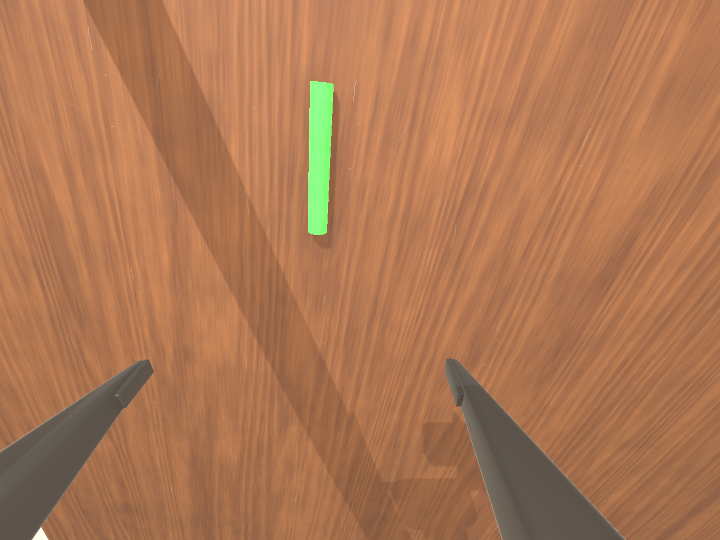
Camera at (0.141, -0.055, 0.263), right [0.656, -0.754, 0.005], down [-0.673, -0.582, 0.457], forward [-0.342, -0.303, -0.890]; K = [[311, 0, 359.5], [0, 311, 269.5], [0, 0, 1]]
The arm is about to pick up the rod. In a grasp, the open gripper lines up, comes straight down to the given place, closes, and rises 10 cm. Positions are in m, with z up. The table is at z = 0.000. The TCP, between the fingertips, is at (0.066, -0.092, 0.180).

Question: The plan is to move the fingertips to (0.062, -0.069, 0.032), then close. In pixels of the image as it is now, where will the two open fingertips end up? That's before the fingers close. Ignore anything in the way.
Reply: (236, 211) and (373, 210)

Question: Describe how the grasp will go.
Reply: The fingers miss it, and close on air.

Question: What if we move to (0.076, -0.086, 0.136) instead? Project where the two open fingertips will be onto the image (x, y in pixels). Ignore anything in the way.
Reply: (204, 277) and (429, 276)

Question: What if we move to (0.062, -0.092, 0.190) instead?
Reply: (129, 394) and (443, 392)

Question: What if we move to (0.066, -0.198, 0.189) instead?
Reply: (374, 501) and (614, 500)

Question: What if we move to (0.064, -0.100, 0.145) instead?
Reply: (210, 320) and (434, 320)

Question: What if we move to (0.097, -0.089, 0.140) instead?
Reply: (231, 253) and (472, 252)

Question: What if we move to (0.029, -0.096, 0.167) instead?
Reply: (142, 396) and (381, 395)

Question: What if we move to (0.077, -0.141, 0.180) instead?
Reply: (284, 410) and (549, 409)
